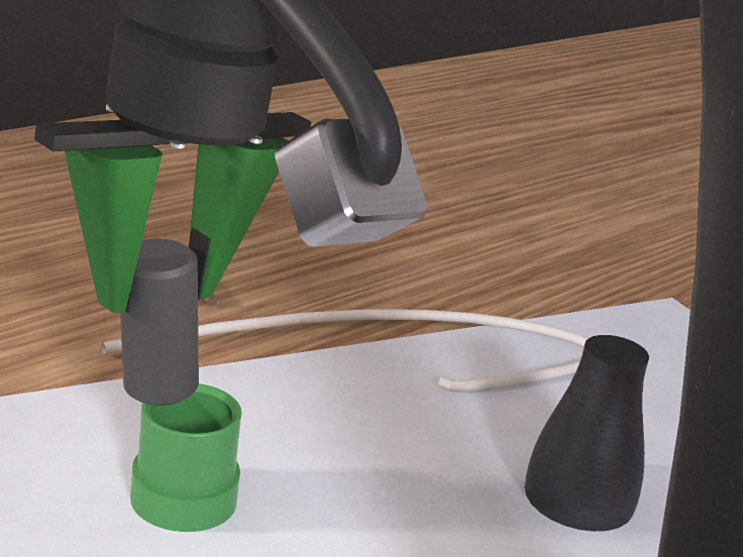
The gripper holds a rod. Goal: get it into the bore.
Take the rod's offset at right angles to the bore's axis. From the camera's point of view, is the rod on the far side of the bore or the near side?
The near side

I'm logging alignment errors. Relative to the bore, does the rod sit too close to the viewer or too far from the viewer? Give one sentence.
It sits too close to the viewer.

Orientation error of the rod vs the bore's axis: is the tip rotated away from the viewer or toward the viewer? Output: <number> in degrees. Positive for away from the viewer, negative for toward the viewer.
4

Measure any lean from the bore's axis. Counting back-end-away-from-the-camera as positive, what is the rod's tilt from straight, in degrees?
-4 degrees

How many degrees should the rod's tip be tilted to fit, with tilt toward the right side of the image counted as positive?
-5°
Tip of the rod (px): (161, 386)
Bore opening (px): (192, 408)
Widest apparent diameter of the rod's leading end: 65 px
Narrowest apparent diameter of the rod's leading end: 36 px
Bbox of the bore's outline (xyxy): [150, 386, 232, 430]
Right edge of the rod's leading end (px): (193, 387)
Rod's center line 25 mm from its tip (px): (159, 332)
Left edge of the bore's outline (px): (150, 405)
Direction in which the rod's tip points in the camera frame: [-0.06, 0.84, 0.53]
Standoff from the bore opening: 11.6 mm
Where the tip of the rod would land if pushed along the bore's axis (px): (159, 412)
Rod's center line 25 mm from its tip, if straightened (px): (165, 330)
